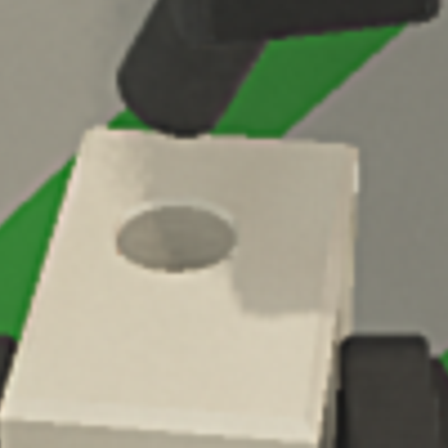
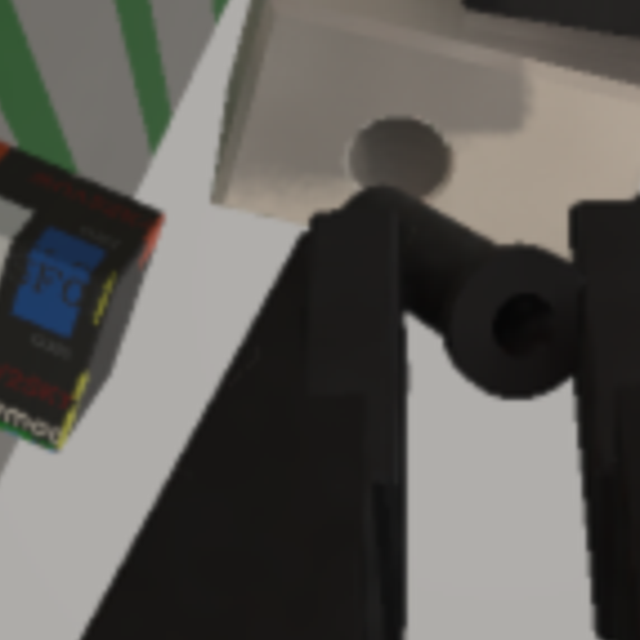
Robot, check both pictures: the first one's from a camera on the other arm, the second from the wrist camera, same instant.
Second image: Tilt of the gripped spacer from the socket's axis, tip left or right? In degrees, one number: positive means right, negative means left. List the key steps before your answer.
Tip at [379, 233]
30 mm back along its center line: [508, 315]
If it were straight, that would be at [372, 458]
The difference has a component of 131.2 px right
At about 14.01 px/mm, that's 131.2 / 14.01 = 9.4 mm
Its back end leans asin(9.4 / 30) = 18° that way, so its tip points left
Answer: -18

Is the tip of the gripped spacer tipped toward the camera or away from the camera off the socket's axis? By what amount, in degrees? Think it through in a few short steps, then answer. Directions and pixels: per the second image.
Tip at [379, 233]
30 mm back along its center line: [508, 315]
If it were straight, that would be at [372, 458]
The difference has a component of 117.4 px toward the camera
At about 11.15 px/mm, that's 117.4 / 11.15 = 10.5 mm
Its back end leans asin(10.5 / 30) = 20° that way, so its tip points away from the camera
Answer: Away, 20°

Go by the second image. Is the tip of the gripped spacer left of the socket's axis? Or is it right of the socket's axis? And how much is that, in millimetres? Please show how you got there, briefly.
Tip at [379, 233], socket at [398, 163]
Gap along the axis ≈ 11.1 mm
Pushed straight in, it lands at [381, 164]
Its miss has a component of 17.4 px left
Scale that way ≈ 11.57 px/mm
Offset = 17.4 / 11.57 = 1.5 mm
Answer: Left, 1.5 mm
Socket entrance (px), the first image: [176, 234]
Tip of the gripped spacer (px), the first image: [170, 92]
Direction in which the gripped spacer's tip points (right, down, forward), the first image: [-0.37, 0.50, 0.78]
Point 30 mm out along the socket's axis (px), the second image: [395, 366]
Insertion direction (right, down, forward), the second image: [-0.03, -0.57, 0.82]
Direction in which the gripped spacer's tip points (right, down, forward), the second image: [-0.35, -0.22, 0.91]
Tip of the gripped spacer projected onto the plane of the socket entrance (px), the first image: [171, 222]

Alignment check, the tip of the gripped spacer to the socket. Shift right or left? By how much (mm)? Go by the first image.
Right, 0.3 mm
